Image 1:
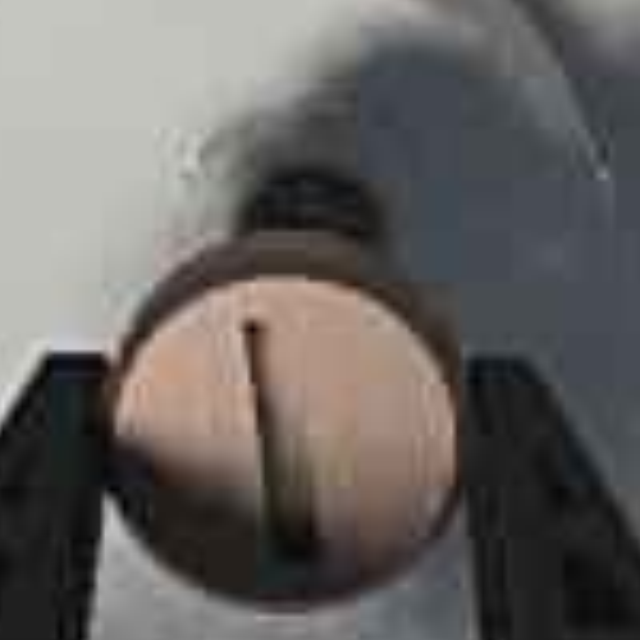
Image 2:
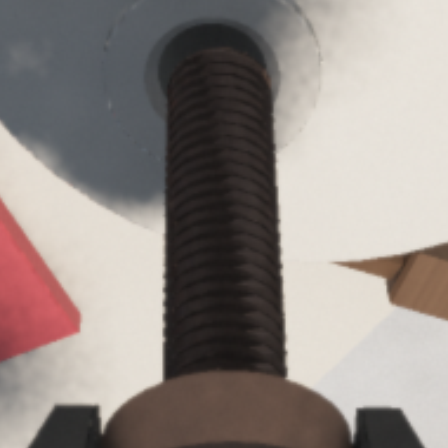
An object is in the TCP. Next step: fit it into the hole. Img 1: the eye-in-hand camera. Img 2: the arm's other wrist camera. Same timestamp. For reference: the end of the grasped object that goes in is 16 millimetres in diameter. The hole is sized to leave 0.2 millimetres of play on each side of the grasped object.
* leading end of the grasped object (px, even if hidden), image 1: (303, 246)
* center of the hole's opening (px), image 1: (312, 240)
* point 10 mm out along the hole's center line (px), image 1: (312, 271)
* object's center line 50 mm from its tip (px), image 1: (293, 356)
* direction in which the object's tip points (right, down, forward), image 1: [0.02, -0.27, 0.96]
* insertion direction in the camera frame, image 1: [0.01, -0.43, 0.90]
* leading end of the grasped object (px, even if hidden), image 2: (219, 87)
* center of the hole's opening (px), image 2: (212, 80)
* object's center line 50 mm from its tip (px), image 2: (224, 347)
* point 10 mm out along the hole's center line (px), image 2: (212, 115)
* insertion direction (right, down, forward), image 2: [-0.01, -0.69, 0.72]
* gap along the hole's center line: 2 mm
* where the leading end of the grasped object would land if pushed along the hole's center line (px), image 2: (219, 80)
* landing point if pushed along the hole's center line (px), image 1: (304, 240)
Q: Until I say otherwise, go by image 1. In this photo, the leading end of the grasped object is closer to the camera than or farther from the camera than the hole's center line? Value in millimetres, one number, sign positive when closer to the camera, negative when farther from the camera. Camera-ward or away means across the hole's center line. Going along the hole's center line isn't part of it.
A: 0
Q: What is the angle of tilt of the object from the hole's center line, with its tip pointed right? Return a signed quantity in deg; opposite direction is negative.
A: 1
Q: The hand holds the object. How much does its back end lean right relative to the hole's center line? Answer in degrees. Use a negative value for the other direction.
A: -1
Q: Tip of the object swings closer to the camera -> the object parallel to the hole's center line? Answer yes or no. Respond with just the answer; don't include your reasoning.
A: yes
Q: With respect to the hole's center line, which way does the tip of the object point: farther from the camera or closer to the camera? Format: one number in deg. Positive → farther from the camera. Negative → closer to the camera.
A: 10
